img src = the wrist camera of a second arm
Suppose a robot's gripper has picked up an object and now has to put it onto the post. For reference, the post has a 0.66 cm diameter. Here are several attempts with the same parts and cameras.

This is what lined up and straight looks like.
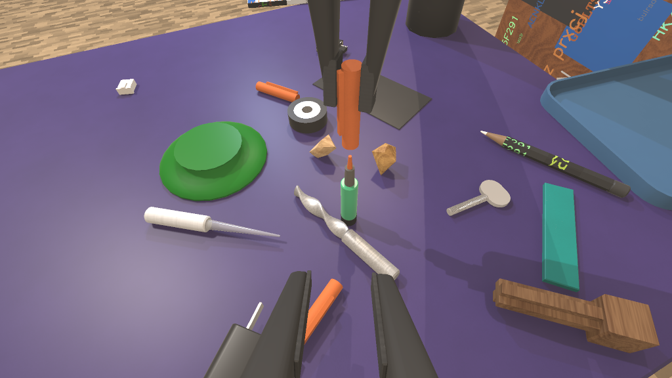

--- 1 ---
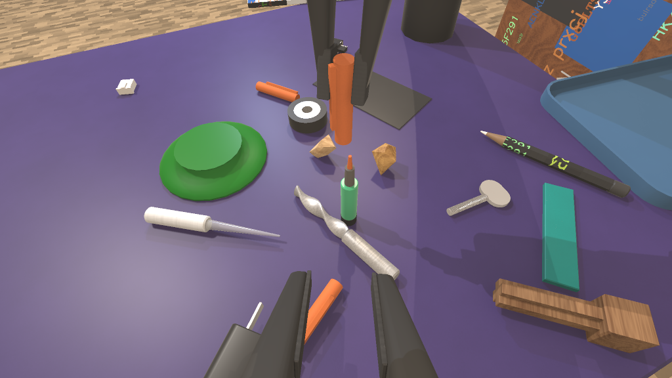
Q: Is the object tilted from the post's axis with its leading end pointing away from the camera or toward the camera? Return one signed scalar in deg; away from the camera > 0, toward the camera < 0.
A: 0

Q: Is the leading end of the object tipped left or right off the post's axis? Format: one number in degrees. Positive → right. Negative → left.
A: -1

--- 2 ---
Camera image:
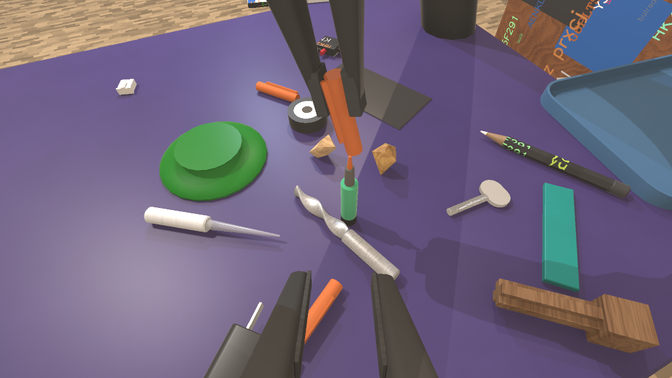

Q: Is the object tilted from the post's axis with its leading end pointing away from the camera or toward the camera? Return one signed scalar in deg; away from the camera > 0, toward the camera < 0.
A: -2

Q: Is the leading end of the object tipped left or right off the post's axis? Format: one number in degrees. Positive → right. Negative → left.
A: 13
